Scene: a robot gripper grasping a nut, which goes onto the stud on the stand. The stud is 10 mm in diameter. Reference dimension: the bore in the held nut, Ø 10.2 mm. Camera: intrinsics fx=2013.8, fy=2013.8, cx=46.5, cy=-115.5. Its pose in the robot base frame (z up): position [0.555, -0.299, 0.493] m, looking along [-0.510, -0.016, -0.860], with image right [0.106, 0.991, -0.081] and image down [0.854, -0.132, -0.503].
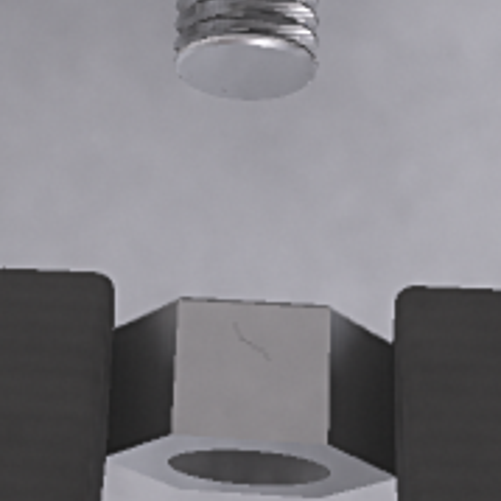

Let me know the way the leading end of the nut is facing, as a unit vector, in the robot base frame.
[-0.98, 0.19, 0.04]

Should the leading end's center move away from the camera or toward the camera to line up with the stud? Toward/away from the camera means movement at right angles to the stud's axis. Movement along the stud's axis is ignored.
toward

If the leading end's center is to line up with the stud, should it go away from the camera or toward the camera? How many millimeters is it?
3 mm toward

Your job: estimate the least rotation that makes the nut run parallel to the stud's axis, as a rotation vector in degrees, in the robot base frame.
[0, -2, 0]

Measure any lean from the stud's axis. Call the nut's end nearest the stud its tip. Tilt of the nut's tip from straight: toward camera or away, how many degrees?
Toward, 2°

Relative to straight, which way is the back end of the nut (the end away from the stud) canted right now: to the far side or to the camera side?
Far side

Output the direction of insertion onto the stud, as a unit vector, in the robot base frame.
[-0.98, 0.18, 0.00]

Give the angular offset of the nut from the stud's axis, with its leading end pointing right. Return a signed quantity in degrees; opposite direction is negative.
0

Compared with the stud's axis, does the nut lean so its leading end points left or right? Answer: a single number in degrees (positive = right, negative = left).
0

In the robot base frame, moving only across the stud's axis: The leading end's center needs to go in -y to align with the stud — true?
yes

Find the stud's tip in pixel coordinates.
[245, 72]

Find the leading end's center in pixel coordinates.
[253, 334]

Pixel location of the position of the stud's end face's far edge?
[244, 101]

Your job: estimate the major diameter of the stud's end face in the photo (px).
141

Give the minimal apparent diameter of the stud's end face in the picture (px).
59

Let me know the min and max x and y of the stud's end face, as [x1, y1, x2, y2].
[175, 42, 315, 101]

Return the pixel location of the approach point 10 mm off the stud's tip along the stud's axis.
[240, 211]

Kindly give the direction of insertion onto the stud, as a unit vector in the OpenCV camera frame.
[0.08, -0.86, 0.50]

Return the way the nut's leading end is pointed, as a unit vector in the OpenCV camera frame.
[0.08, -0.88, 0.46]
